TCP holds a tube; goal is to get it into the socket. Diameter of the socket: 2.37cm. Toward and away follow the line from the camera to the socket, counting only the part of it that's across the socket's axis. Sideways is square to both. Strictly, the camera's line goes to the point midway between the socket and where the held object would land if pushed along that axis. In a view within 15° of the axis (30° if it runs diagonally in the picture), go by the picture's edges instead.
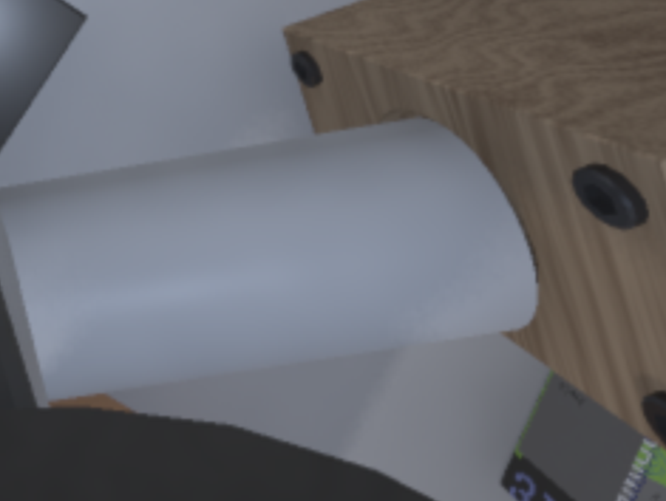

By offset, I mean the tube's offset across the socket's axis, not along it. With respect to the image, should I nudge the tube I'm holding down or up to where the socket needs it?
up

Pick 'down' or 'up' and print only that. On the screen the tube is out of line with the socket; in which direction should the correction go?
up

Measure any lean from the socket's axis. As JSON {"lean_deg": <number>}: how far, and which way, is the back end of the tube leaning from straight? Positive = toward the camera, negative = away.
{"lean_deg": -2}

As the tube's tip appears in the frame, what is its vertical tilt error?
Tip tilted down

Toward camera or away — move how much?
3.4 mm away from the camera.
